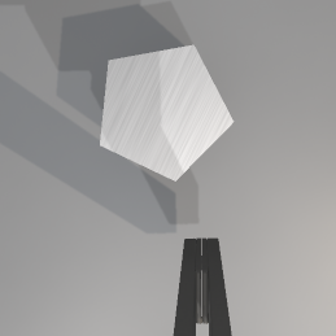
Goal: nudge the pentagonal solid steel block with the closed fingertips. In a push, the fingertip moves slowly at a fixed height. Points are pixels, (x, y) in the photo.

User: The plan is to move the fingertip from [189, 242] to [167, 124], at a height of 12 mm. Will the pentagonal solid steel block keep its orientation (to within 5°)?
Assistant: Yes.
